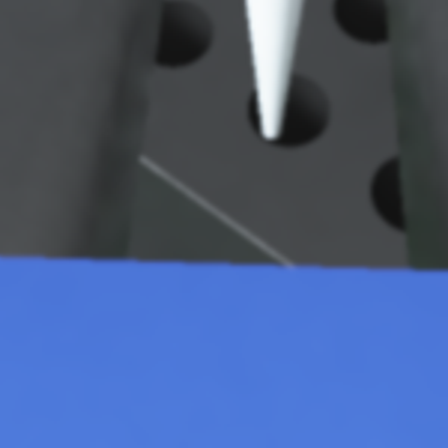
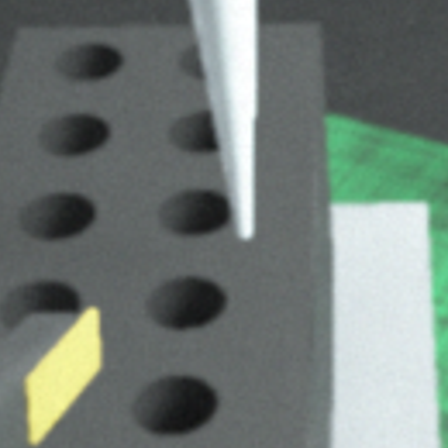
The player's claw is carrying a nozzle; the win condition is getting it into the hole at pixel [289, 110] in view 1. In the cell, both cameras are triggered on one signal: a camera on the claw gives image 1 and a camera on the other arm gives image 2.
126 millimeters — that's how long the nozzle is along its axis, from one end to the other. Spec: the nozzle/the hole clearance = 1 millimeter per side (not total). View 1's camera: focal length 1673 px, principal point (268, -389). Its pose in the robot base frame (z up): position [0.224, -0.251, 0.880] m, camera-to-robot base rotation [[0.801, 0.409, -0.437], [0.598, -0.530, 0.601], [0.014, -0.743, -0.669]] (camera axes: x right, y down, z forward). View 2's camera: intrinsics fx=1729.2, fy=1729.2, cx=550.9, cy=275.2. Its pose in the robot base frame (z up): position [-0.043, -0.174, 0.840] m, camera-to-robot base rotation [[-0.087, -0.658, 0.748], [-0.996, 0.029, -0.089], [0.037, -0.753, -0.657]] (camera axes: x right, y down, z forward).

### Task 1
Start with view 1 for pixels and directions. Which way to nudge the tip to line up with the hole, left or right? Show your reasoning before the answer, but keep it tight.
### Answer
Tip at (271, 131), hole at (289, 110)
Gap along the axis ≈ 10.1 mm
Pushed straight in, it lands at (270, 170)
Its miss has a component of 16.5 px left
Scale that way ≈ 7.08 px/mm
Offset = 16.5 / 7.08 = 2.3 mm
Final answer: Right
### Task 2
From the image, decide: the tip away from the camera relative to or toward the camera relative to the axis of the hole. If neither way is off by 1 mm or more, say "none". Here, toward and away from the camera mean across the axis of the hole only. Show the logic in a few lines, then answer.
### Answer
View 1: tip at (271, 131), hole at (289, 110)
View 2: tip at (244, 233), hole at (186, 302)
Let g be the gap along the axis, d the offset away from view 1's camera, and s the offset to the right in view 1
s ≈ -2.3 mm
In view 1 it looks -2.9 mm out along the axis: 0.52 g + 0.85 d + 0.01 s = -2.9
In view 2 it looks 8.9 mm out along the axis: 0.75 g - 0.29 d + 0.6 s = 8.9
Solving: g = 10.0 mm, d = -9.5 mm
Final answer: Toward
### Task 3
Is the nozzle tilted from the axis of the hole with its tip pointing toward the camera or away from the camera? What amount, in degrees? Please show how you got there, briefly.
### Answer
If it were straight, the nozzle would be seen about 31° from end-on
It's seen about 30° from end-on
Its back end leans 31 - 30 = 1° toward the camera, so its tip points away from the camera
Final answer: 1° away
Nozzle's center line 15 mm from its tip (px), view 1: (273, 70)
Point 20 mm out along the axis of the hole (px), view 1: (292, 29)
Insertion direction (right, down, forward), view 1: [-0.01, 0.74, 0.67]
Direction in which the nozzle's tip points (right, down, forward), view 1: [-0.01, 0.74, 0.68]
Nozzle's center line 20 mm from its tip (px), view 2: (233, 122)
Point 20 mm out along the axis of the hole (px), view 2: (171, 197)
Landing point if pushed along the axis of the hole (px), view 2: (249, 285)
